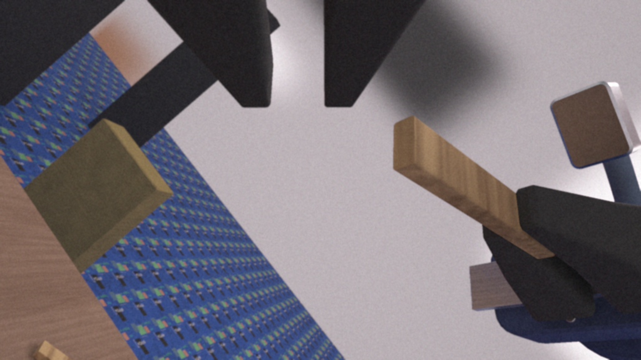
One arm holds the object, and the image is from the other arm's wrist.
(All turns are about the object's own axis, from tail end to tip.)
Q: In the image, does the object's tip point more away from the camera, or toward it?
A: Toward
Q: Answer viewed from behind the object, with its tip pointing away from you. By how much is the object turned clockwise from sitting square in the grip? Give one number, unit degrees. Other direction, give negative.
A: 0.0
